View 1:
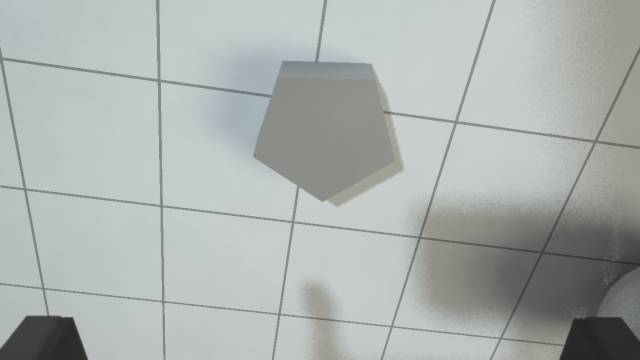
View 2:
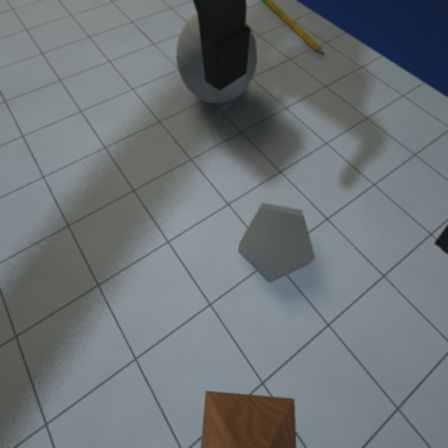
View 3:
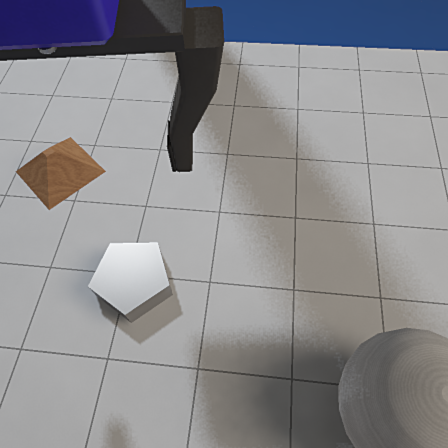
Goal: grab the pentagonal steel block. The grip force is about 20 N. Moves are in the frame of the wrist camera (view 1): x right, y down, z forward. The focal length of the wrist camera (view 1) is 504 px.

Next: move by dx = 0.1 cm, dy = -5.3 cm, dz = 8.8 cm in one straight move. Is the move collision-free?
Yes.

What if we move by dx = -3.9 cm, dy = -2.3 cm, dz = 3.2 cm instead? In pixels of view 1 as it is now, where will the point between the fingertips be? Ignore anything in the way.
[157, 204]

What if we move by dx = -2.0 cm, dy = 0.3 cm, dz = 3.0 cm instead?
[236, 314]

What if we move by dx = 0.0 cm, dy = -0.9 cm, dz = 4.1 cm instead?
[321, 256]
